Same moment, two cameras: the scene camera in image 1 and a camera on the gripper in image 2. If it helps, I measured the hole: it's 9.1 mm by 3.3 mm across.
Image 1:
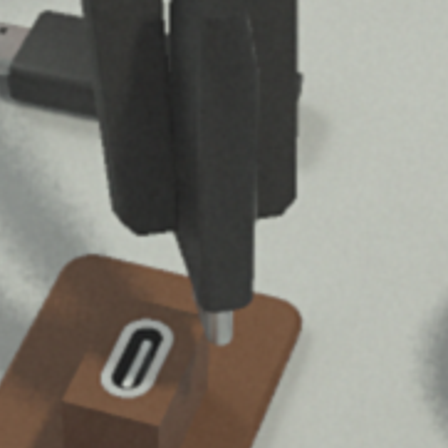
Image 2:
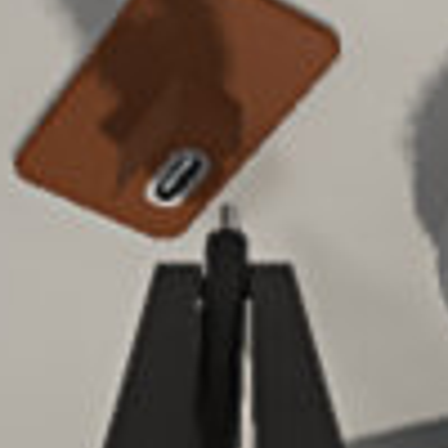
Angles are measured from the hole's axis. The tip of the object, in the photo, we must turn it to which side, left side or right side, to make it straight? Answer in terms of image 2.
left
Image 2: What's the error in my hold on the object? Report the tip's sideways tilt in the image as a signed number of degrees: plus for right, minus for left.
2°
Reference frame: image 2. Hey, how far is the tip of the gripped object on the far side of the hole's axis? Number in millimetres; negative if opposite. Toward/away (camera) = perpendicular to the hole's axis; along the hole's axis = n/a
1.8
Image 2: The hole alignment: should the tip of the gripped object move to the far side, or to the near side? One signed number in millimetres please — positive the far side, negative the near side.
-1.8
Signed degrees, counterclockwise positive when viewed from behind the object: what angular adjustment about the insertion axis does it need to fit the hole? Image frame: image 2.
-32
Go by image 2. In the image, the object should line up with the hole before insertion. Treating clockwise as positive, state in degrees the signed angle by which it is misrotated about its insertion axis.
-32°
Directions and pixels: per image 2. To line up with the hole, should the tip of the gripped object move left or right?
Left
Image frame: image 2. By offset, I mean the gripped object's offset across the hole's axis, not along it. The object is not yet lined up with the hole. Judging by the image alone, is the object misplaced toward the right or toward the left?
Toward the right
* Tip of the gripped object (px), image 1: (211, 316)
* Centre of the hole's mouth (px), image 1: (137, 358)
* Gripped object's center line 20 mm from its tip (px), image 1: (212, 162)
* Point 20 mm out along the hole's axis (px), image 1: (137, 207)
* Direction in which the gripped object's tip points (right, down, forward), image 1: [0.06, 0.68, 0.73]
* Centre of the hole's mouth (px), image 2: (177, 178)
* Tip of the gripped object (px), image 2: (229, 224)
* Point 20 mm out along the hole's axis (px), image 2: (170, 291)
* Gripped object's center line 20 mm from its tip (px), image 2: (222, 344)
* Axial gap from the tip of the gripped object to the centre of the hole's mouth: 6.3 mm
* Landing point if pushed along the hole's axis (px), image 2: (230, 190)
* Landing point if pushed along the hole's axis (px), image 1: (210, 361)
